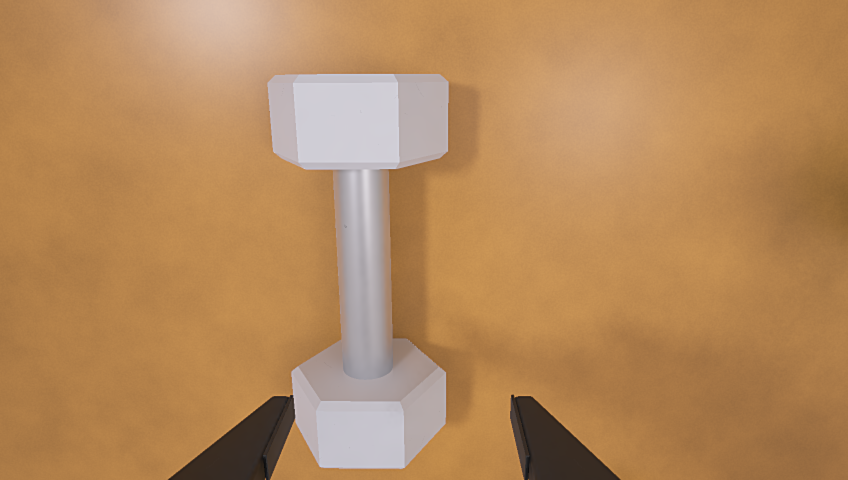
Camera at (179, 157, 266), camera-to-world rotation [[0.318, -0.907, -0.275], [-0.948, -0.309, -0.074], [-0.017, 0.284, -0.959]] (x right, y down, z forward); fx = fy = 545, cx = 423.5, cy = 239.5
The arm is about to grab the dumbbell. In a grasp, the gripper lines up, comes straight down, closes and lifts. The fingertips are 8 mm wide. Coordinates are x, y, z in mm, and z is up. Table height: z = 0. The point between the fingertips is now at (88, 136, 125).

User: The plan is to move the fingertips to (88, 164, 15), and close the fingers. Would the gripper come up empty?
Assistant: No

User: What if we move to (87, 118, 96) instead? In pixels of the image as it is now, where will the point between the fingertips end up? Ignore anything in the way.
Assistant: (454, 375)

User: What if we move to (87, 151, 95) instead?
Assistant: (364, 346)
